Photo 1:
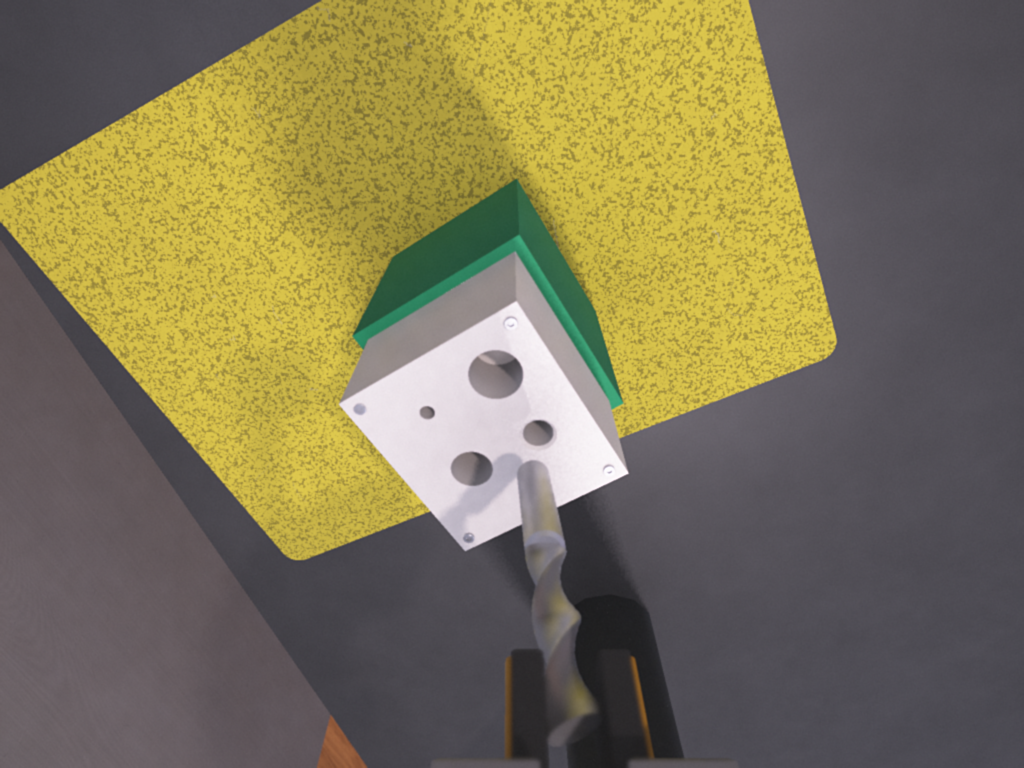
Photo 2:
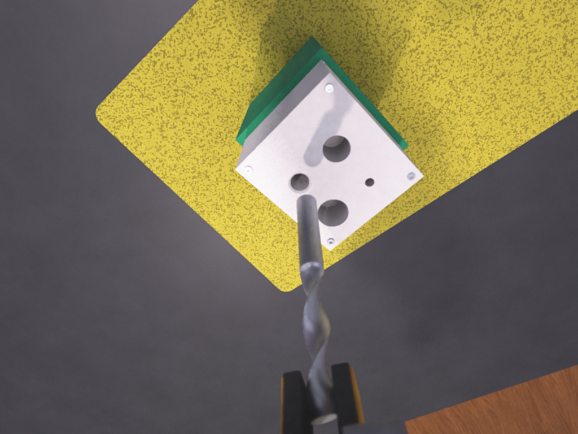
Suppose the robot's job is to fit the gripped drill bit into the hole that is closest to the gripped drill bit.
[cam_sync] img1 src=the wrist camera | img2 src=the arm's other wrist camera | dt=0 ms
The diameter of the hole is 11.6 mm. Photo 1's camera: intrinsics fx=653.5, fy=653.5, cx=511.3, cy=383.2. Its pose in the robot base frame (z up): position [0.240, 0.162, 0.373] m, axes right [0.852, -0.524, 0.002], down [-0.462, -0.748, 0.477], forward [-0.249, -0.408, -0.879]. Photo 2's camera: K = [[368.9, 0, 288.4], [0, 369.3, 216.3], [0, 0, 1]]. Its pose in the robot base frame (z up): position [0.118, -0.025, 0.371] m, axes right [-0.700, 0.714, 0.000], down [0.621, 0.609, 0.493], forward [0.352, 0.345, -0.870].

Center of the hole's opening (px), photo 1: (538, 434)
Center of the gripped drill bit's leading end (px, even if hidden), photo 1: (532, 473)
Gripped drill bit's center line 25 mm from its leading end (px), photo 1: (538, 507)
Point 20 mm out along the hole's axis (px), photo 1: (540, 466)
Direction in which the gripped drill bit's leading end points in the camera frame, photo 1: [-0.04, -0.28, 0.96]
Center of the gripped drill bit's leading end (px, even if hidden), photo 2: (306, 201)
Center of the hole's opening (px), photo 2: (299, 183)
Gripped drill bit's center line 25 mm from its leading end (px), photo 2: (308, 233)
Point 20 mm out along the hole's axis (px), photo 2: (300, 198)
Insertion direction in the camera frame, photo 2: [0.00, -0.49, 0.87]
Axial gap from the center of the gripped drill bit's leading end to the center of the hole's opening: 24.4 mm
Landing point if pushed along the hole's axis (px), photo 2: (304, 182)
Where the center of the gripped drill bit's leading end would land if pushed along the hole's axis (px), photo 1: (530, 434)
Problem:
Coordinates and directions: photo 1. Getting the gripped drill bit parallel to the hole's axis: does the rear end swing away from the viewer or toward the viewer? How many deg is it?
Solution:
12 degrees away
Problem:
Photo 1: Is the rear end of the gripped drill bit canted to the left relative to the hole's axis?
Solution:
No
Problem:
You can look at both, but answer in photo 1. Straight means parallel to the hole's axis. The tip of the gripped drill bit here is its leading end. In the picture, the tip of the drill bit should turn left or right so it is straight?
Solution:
right
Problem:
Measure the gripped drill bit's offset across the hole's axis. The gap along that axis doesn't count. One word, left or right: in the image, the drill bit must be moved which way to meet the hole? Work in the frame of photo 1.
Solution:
right
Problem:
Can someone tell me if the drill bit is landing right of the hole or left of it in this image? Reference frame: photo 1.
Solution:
It's landing left of it.
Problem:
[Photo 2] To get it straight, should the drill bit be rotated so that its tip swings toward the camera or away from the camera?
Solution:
Away from the camera
